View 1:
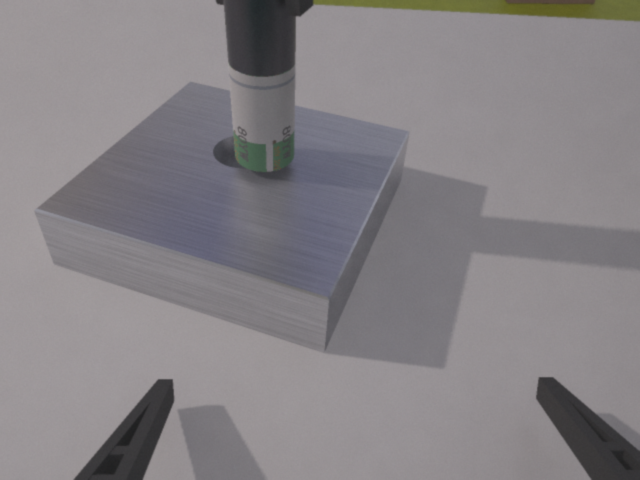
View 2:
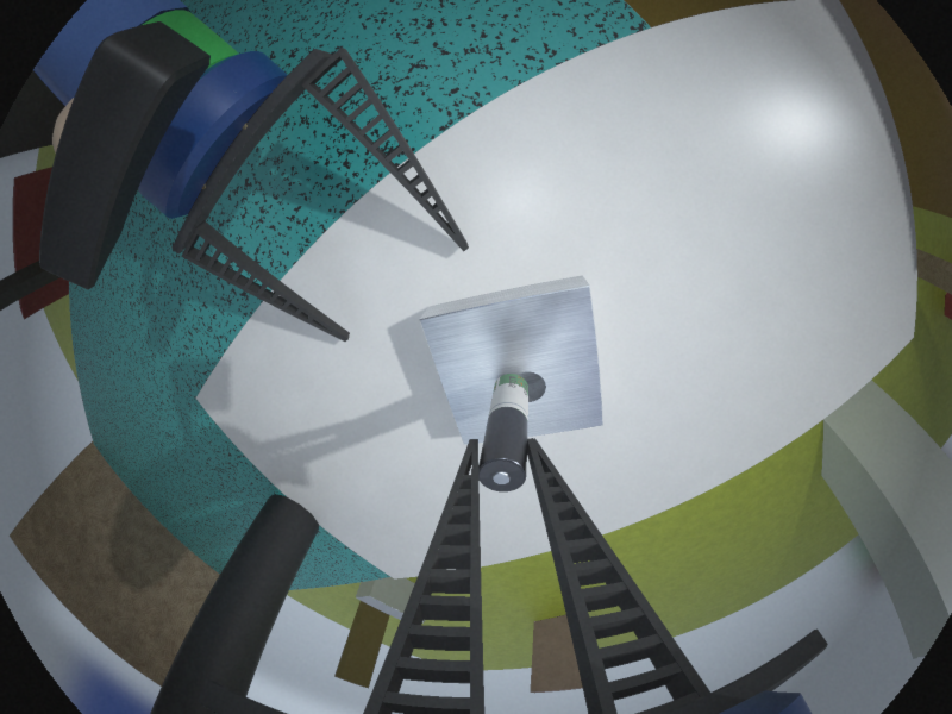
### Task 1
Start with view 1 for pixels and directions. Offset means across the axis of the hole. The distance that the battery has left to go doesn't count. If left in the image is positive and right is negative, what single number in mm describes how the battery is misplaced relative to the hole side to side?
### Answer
-7 mm
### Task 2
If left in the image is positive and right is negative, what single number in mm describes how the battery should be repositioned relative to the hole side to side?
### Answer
+7 mm
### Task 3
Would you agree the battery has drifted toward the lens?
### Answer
Yes
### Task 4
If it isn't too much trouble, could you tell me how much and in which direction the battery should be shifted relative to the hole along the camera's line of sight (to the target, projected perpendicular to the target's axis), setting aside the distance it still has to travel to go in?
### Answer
6 mm away from the camera
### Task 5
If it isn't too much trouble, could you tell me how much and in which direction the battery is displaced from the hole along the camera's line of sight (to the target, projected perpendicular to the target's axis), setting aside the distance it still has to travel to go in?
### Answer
6 mm toward the camera
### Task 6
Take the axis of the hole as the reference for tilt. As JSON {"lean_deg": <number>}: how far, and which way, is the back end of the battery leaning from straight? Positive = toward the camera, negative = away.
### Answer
{"lean_deg": 2}
